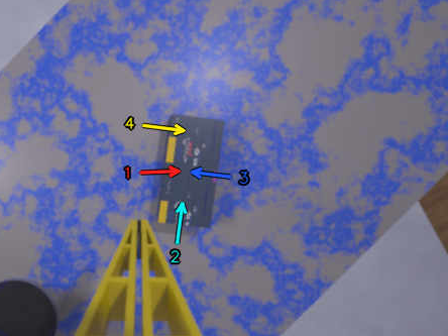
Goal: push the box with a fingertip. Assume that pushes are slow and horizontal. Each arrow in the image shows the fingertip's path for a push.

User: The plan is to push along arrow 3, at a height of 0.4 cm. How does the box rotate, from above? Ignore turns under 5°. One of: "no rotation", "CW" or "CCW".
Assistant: no rotation
